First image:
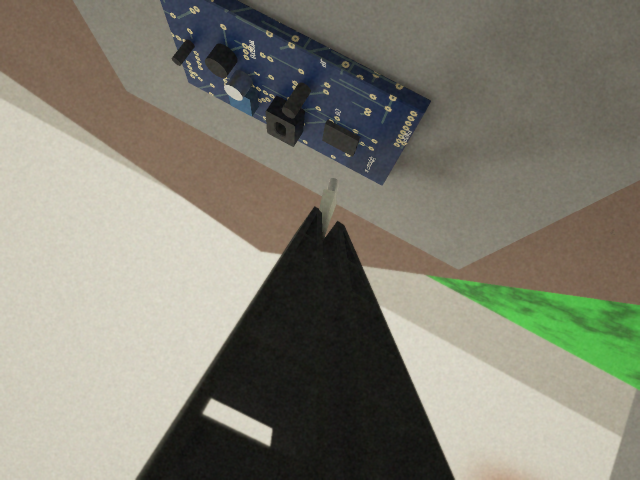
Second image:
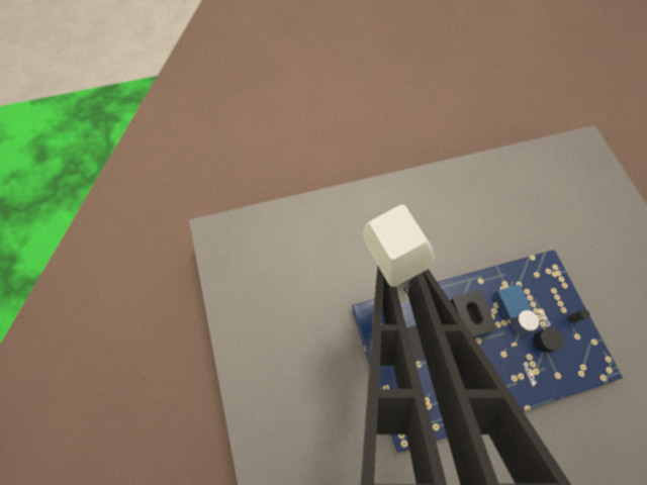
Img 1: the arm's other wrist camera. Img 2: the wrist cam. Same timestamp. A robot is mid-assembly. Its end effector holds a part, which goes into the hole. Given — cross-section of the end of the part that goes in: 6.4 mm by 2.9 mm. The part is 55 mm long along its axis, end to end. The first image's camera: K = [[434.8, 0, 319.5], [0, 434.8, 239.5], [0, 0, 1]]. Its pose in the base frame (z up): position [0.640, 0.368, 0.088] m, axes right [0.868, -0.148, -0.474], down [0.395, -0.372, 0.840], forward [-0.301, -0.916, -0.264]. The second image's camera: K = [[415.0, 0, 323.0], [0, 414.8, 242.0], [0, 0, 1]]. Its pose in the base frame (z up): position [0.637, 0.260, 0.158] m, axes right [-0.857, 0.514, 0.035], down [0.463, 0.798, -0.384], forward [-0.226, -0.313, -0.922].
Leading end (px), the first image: (334, 182)
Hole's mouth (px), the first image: (280, 129)
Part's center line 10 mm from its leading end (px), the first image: (326, 209)
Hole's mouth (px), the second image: (474, 313)
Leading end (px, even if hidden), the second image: (399, 291)
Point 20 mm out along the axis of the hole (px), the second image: (502, 296)
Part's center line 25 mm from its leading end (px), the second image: (398, 271)
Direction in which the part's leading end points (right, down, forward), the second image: [0.18, 0.32, 0.93]
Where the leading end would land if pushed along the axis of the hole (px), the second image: (398, 292)
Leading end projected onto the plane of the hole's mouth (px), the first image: (336, 178)

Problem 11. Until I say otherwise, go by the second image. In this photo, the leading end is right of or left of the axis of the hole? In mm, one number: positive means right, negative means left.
-23.8

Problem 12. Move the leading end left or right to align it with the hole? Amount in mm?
23.8 mm right

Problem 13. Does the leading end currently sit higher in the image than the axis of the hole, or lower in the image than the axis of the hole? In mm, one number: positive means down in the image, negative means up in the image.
-6.4

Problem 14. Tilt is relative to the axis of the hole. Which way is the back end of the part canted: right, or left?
It's canted left.

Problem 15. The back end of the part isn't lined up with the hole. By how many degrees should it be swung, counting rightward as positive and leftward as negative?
+12.2°

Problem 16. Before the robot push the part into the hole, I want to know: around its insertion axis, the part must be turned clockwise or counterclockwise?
Clockwise

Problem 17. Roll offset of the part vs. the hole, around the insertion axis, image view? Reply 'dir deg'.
ccw 10.1

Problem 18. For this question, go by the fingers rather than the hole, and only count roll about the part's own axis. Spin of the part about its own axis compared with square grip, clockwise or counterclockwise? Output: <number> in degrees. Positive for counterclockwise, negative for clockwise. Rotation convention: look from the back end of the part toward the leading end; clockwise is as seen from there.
+26.5

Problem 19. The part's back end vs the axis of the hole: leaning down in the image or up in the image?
Down

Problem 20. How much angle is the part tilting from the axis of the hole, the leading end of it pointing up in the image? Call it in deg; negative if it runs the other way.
+3.5
